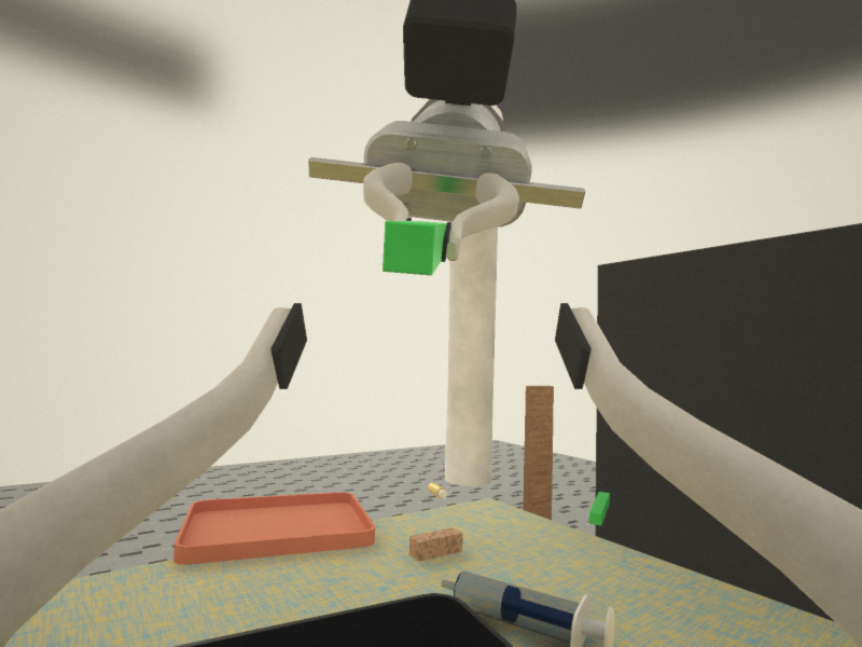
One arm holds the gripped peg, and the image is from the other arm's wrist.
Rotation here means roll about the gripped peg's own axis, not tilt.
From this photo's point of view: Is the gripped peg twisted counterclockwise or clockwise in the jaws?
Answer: counterclockwise

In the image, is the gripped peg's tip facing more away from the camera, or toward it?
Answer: toward

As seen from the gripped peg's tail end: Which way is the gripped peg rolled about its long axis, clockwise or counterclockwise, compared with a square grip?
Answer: clockwise
